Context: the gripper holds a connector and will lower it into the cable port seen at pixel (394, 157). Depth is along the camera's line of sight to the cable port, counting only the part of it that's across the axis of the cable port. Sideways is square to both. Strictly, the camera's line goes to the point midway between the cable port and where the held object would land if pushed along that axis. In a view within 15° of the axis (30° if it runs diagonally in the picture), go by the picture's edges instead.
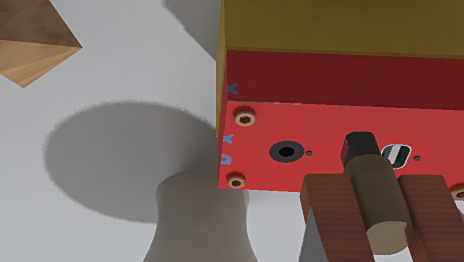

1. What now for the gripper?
Tilt the connector's rear end 5 deg to the left and 4 deg further from the camera, pivoting on its leading end. Move the connector 8.6 mm to the right and 27.7 mm further from the camera. Then slide it straight in.
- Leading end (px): (357, 146)
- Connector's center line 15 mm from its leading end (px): (372, 191)
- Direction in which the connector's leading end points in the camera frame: [0.02, -0.65, 0.76]
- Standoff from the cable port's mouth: 15.8 mm
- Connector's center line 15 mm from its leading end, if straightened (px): (367, 195)
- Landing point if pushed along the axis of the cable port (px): (347, 101)
